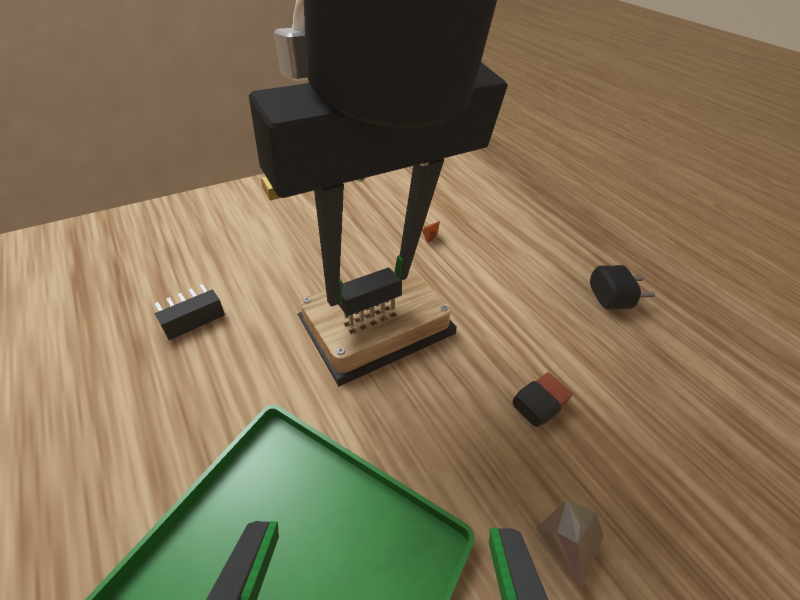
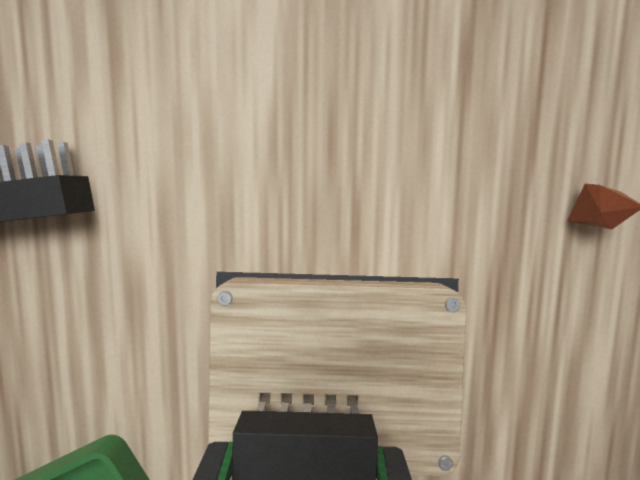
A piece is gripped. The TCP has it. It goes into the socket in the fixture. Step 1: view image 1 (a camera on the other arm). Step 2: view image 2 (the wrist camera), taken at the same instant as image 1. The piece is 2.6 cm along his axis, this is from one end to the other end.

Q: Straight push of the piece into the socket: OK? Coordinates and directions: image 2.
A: Yes. It's lined up and straight, so push it straight in.
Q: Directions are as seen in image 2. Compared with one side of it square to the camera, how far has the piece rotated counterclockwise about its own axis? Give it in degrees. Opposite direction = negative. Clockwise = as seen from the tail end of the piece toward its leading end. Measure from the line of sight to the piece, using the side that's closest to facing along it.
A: 2
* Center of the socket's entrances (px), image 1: (370, 319)
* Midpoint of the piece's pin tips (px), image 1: (369, 312)
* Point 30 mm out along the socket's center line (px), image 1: (368, 286)
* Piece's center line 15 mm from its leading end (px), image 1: (369, 296)
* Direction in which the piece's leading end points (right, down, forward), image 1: [-0.01, 0.75, 0.66]
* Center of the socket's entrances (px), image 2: (308, 410)
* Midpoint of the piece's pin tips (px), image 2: (307, 418)
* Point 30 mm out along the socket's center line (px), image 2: (304, 461)
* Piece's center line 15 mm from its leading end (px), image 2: (306, 442)
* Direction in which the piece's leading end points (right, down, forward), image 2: [0.00, -0.04, 1.00]
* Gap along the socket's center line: 6.0 mm
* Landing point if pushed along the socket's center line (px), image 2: (308, 409)
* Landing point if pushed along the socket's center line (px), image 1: (370, 318)
